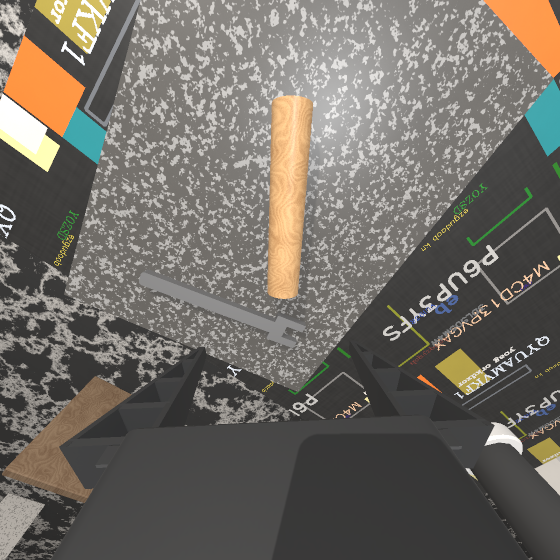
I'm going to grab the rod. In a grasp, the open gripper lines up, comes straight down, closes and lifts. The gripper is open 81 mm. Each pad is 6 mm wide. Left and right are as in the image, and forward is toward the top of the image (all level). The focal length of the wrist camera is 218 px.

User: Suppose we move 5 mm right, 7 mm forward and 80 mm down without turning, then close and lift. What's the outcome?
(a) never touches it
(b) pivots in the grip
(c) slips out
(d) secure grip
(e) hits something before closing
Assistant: c
